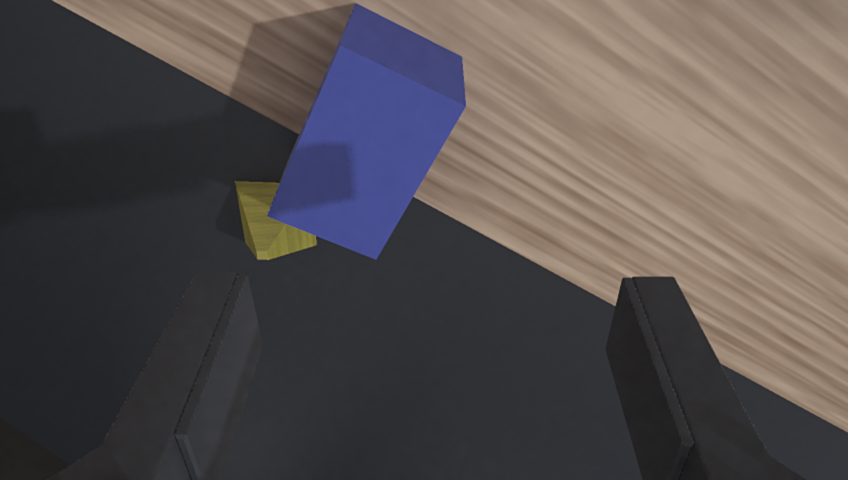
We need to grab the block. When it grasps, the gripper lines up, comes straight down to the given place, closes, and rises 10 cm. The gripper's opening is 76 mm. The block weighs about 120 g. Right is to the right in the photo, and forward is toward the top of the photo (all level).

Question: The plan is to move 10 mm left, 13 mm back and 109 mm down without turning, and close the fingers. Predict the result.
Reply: A finger hits the block on the way in.

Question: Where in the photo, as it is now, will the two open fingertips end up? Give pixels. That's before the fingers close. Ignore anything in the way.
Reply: (303, 131) and (512, 132)

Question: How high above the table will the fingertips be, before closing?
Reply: 22 mm
